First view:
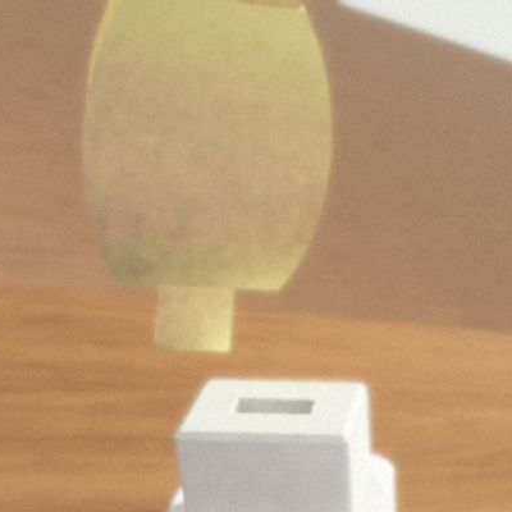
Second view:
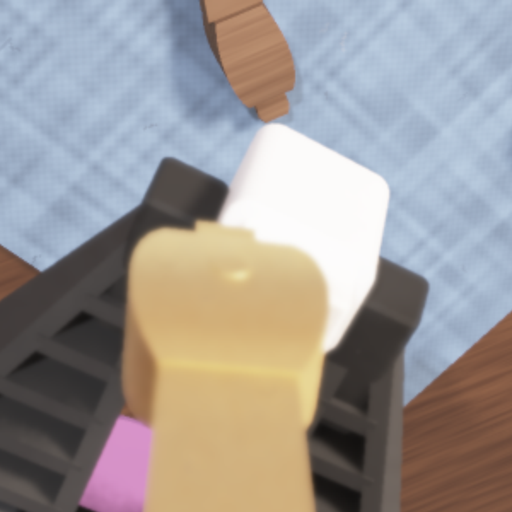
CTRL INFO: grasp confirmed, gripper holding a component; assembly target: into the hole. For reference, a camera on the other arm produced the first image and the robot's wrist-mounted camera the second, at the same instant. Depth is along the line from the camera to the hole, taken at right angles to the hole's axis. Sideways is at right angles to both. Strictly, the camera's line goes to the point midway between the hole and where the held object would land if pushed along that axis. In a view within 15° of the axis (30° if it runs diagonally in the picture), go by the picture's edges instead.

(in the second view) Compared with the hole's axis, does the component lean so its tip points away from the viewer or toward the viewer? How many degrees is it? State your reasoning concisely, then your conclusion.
If it were straight, the component would be seen about 27° from end-on
It's seen about 29° from end-on
Its back end leans 29 - 27 = 2° away from the viewer, so its tip points toward the viewer
Answer: 2 degrees toward
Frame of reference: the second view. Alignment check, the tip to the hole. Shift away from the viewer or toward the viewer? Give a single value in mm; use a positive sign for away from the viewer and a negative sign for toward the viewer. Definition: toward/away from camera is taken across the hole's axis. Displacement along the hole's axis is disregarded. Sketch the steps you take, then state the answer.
The second view: tip at [225, 233], hole at [273, 314]
The first view: tip at [192, 344], hole at [273, 406]
Let g be the gap along the axis, d the offset away from the second view's camera, and s the offset to the right in the second view
s ≈ -5.6 mm
In the second view it looks -5.1 mm out along the axis: 0.49 g + 0.87 d + 0.04 s = -5.1
In the first view it looks 4.6 mm out along the axis: 0.89 g - 0.46 d - 0.05 s = 4.6
Solving: g = 1.5 mm, d = -6.5 mm
Answer: 6.5
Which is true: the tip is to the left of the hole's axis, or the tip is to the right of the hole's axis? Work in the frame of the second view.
left
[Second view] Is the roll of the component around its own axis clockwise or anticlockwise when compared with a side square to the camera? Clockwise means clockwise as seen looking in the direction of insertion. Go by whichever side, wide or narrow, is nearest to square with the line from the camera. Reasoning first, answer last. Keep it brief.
Across its tip, its midline runs from [195, 230] to [255, 236]
Square to the camera, that would run from [195, 232] to [255, 234]
So it's rolled about 6° clockwise
Answer: clockwise
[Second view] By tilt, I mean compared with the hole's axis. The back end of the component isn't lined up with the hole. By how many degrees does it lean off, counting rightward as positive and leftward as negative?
+10°
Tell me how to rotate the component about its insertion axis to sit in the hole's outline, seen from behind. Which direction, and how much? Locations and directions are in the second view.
Clockwise, 18 degrees
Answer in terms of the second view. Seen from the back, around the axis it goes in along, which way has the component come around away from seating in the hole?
Counterclockwise
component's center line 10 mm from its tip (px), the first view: [201, 202]
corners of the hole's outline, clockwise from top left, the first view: [238, 397], [315, 399], [309, 414], [230, 412]
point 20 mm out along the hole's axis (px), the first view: [244, 86]
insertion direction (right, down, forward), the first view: [-0.01, 0.90, 0.44]
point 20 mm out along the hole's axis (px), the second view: [236, 444]
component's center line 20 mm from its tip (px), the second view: [225, 375]
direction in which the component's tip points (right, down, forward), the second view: [-0.14, -0.62, 0.77]
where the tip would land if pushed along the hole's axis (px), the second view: [228, 225]
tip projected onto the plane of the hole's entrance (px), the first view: [194, 365]
